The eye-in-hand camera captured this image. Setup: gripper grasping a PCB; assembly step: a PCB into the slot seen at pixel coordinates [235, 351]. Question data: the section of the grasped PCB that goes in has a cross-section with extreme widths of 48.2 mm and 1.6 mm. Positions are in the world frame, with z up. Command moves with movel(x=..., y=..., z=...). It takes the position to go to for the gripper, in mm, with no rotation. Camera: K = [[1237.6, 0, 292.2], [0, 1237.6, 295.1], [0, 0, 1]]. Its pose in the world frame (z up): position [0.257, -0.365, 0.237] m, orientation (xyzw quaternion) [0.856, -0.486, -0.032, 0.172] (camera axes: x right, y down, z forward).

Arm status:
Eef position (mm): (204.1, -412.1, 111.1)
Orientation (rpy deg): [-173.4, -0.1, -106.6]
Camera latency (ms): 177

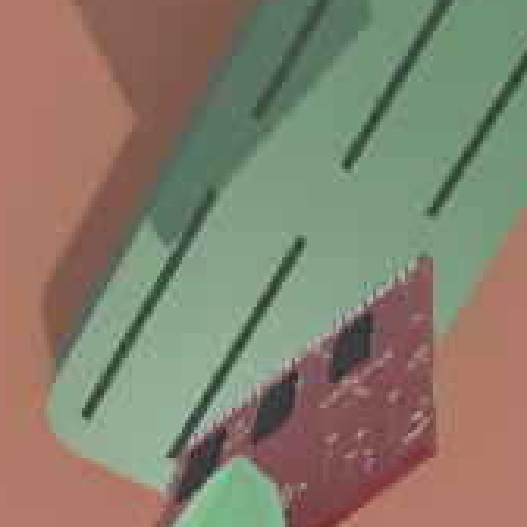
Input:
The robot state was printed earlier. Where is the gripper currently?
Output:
(204.1, -412.1, 111.1)
